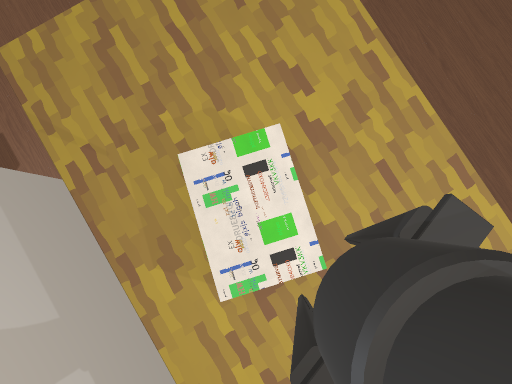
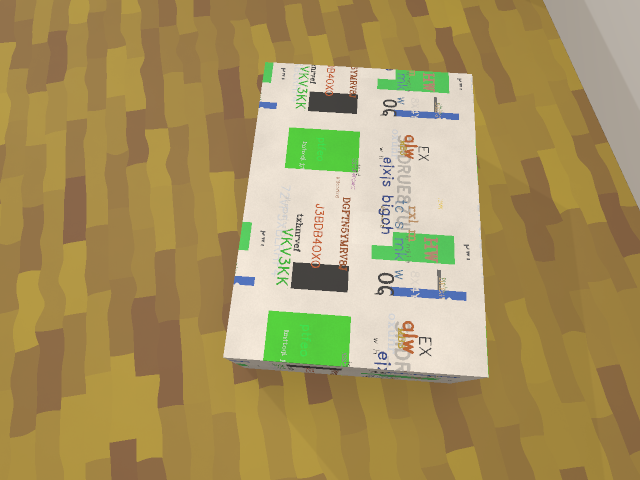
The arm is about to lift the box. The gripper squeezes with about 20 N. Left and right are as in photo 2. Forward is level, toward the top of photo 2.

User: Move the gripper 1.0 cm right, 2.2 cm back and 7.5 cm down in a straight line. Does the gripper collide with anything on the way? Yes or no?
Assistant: No
